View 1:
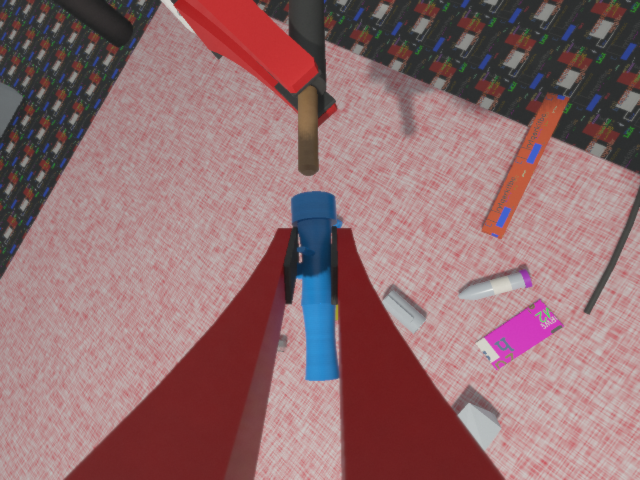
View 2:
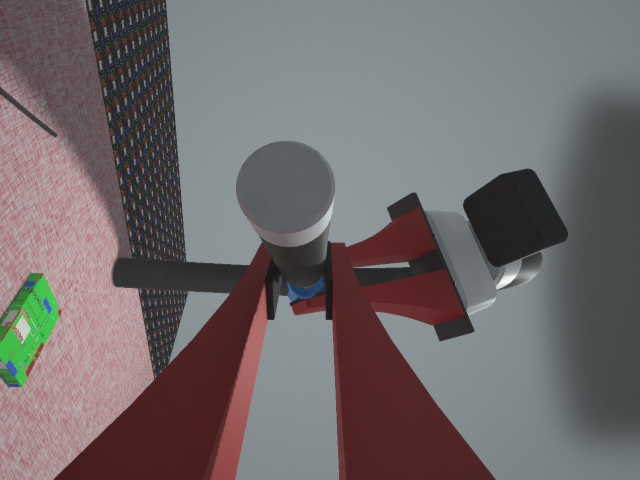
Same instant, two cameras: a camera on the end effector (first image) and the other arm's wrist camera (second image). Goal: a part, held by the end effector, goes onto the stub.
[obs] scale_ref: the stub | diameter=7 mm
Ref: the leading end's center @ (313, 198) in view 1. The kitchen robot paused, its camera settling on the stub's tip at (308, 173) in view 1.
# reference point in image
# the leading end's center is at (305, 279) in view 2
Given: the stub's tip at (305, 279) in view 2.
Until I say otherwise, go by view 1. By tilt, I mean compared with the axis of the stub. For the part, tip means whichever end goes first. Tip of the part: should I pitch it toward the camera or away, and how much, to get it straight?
Away, 6°
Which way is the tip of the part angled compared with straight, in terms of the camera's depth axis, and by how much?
Toward the camera, 6°
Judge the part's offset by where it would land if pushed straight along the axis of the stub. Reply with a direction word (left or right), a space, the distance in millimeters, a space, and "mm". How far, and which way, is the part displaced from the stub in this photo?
right 1 mm
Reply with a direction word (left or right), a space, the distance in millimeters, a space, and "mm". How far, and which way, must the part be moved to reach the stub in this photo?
left 1 mm
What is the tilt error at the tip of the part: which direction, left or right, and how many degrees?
Left, 2°
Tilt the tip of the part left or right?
Right
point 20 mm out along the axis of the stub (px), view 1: (309, 229)
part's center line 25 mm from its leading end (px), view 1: (317, 275)
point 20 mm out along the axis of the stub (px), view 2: (307, 286)
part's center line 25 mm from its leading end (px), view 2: (301, 286)
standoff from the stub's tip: 9 mm
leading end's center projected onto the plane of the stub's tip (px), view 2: (304, 276)
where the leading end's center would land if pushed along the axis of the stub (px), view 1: (312, 172)
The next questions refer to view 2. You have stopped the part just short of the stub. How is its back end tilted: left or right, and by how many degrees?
Left, 7°
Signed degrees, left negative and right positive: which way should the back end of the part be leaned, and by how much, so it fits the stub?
+7°
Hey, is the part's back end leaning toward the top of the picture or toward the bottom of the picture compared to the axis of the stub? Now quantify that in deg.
0 degrees
